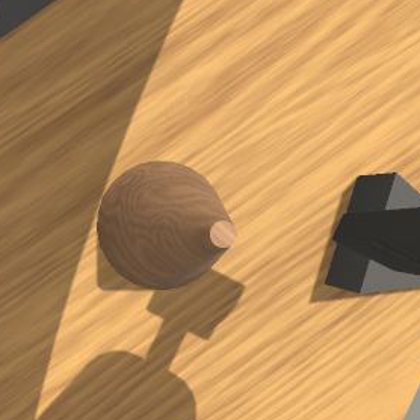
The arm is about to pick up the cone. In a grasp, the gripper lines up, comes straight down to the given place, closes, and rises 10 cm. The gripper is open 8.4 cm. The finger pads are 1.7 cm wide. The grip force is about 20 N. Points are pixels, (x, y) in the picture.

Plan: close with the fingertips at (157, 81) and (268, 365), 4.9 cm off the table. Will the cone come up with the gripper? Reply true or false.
true
